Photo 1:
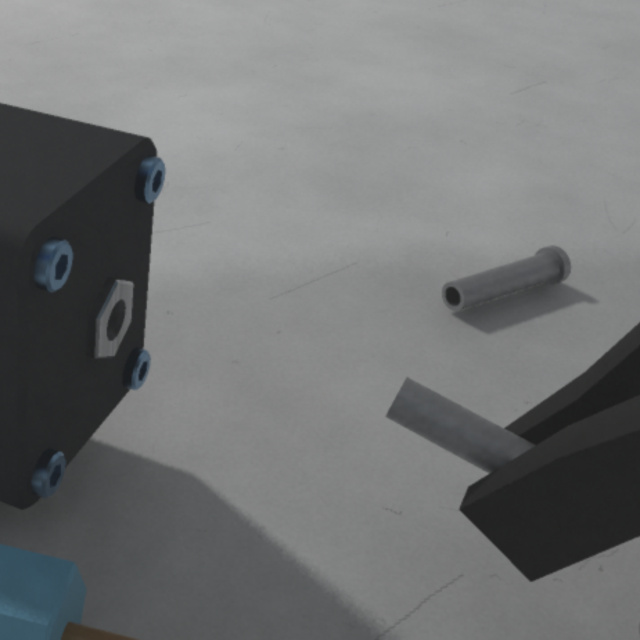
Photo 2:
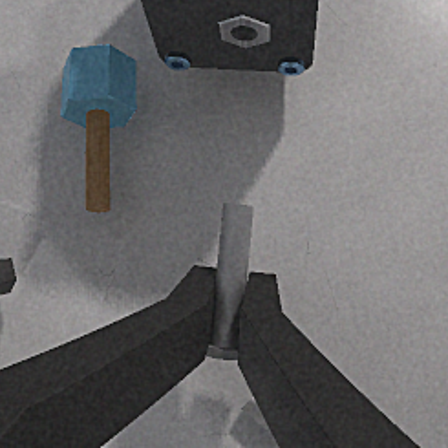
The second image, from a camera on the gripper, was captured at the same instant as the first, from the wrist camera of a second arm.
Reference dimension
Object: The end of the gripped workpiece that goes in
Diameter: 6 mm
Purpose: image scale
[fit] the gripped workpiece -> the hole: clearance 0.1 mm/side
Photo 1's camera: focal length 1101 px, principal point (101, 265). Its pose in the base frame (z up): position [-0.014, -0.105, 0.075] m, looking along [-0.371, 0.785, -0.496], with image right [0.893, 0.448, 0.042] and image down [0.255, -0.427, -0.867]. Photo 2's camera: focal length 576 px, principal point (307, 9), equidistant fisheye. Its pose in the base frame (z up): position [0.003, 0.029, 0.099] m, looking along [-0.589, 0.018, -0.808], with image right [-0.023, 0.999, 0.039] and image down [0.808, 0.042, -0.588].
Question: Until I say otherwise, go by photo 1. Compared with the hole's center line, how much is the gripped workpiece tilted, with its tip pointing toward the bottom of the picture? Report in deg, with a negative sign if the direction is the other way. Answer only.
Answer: -12
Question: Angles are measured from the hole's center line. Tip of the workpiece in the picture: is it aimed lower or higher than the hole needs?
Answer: higher
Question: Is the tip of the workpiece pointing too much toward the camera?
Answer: Yes
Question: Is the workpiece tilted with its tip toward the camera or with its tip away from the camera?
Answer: It's tilted 5° with its tip toward the camera.
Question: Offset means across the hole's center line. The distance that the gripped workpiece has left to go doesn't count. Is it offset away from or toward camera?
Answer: Away
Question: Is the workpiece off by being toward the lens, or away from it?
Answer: Away from the lens, 2 mm.
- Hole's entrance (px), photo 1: (116, 320)
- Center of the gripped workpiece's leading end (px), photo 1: (396, 396)
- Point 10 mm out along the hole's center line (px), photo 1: (180, 339)
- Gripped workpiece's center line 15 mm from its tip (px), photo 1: (503, 454)
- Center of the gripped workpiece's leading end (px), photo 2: (238, 205)
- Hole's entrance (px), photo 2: (244, 33)
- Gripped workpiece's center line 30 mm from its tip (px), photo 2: (224, 353)
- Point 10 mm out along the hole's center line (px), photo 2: (240, 71)
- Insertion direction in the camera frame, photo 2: [0.02, -0.81, 0.59]
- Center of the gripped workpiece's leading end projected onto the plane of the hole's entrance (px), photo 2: (252, 33)
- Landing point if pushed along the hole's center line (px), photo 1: (122, 314)
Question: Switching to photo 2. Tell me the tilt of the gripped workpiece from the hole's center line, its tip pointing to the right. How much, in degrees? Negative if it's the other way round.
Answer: +1
